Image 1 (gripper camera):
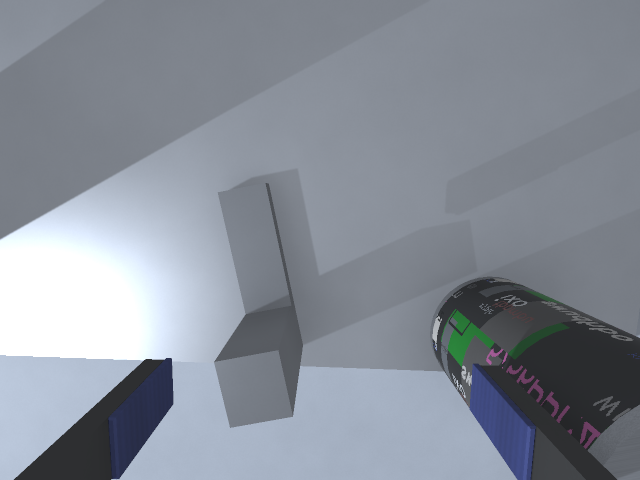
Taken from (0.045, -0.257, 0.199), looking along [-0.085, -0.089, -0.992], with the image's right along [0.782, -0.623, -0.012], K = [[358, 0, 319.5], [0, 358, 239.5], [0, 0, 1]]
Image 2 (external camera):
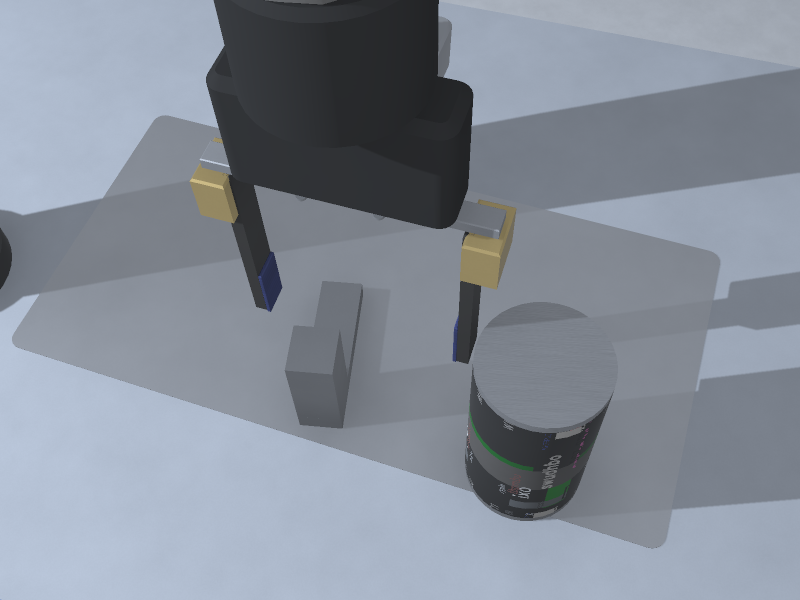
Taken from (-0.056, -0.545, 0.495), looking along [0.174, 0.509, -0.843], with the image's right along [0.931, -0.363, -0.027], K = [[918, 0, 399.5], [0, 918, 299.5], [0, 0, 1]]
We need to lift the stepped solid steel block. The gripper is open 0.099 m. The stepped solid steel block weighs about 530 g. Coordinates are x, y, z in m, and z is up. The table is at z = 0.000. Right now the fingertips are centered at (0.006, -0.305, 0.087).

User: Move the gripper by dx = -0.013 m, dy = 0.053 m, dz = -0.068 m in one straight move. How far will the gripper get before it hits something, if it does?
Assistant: All the way

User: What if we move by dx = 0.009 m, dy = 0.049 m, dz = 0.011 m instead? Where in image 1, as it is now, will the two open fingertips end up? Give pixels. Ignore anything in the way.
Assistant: (69, 255) and (410, 261)

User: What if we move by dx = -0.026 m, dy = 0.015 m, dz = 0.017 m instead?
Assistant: (46, 424) and (388, 431)

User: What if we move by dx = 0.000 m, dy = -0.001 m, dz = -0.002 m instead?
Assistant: (179, 379) and (470, 385)

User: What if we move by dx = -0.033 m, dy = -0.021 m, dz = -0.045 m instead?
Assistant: (189, 404) and (399, 409)

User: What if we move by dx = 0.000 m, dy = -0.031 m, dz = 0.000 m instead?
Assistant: (232, 447) and (523, 453)

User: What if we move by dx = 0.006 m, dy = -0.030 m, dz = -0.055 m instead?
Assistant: (269, 361) and (470, 364)
